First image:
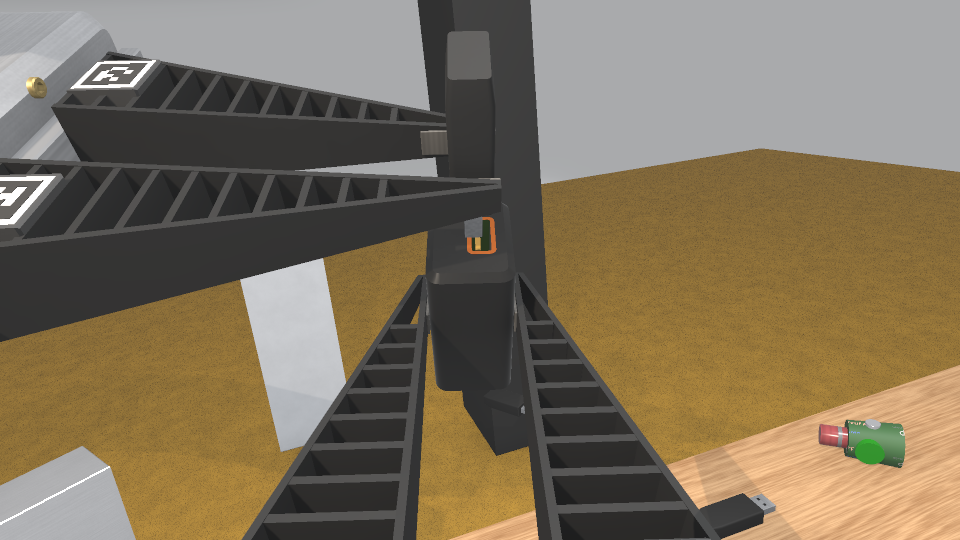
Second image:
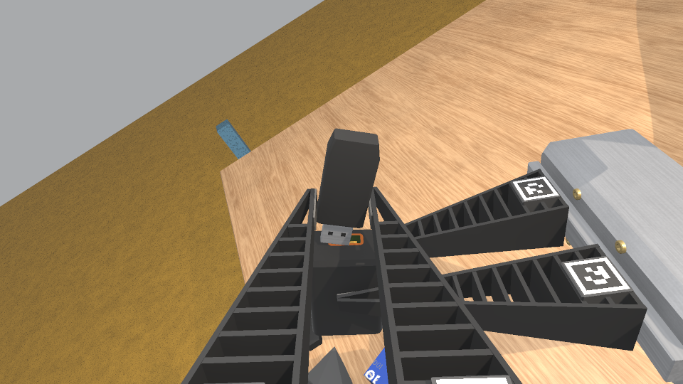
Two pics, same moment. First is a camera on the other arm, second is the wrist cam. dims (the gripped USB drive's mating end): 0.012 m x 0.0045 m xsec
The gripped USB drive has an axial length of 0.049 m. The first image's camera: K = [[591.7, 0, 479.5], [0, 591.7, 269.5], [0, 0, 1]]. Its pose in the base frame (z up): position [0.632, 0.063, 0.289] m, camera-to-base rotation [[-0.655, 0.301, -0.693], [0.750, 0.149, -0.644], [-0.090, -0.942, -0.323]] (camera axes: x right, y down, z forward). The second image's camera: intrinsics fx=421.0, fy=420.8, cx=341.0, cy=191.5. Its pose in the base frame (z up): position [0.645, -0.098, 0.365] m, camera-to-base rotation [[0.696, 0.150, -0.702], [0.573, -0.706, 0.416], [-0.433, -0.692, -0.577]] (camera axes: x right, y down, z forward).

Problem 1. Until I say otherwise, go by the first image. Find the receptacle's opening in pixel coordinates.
[481, 235]
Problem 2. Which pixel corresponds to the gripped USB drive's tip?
[473, 220]
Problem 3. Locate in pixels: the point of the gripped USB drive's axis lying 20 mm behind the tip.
[471, 164]
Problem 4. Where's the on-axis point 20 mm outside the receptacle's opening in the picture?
[480, 169]
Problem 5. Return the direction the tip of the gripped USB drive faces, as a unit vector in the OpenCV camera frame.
[0.01, 0.59, 0.81]
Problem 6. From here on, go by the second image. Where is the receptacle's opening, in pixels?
[345, 239]
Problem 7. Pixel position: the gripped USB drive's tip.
[334, 240]
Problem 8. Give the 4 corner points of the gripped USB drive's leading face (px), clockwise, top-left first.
[320, 235], [348, 238], [348, 246], [320, 242]
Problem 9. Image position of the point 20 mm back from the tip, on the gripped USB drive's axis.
[342, 202]
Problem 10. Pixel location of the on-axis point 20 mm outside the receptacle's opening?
[344, 201]
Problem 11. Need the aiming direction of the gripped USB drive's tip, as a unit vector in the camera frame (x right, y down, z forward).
[-0.16, 0.81, 0.57]
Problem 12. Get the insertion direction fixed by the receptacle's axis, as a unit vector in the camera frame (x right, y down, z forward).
[0.03, 0.82, 0.57]
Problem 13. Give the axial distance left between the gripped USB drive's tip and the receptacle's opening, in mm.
1
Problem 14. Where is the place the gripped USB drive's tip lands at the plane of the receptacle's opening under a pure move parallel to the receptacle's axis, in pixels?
[334, 243]
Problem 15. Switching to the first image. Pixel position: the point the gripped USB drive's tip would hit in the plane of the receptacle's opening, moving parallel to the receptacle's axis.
[473, 223]
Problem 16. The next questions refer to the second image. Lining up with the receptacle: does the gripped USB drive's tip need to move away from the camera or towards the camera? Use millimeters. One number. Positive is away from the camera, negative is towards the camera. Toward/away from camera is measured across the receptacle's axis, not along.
2
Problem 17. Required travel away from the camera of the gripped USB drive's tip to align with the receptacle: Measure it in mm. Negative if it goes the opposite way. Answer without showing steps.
2
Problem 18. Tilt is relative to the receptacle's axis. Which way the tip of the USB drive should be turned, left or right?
It should be turned to the right.
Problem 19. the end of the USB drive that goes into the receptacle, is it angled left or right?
left
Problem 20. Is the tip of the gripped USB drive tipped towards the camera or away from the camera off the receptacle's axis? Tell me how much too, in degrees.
0°
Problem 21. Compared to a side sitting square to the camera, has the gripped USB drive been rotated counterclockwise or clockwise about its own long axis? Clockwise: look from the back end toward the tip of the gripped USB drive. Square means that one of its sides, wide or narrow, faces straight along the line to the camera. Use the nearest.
counterclockwise
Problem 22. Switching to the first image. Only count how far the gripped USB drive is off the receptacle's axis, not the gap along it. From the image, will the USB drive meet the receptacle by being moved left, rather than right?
No
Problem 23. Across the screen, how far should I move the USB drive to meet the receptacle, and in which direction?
2 mm to the right
